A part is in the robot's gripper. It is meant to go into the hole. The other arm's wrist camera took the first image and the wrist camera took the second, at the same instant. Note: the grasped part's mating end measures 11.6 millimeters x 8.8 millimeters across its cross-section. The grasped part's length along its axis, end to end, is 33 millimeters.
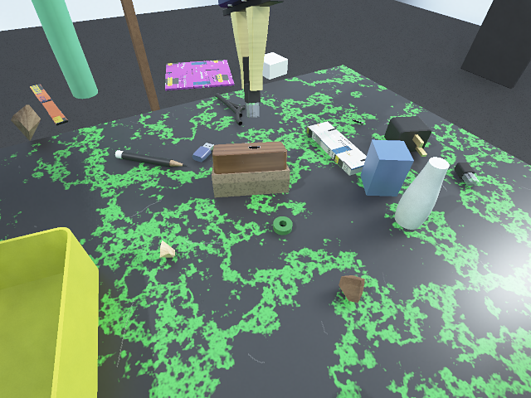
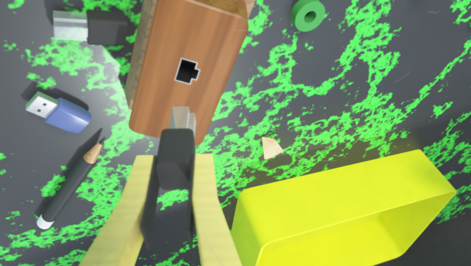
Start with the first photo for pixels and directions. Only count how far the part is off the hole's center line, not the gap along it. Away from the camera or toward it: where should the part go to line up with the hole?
Away from it
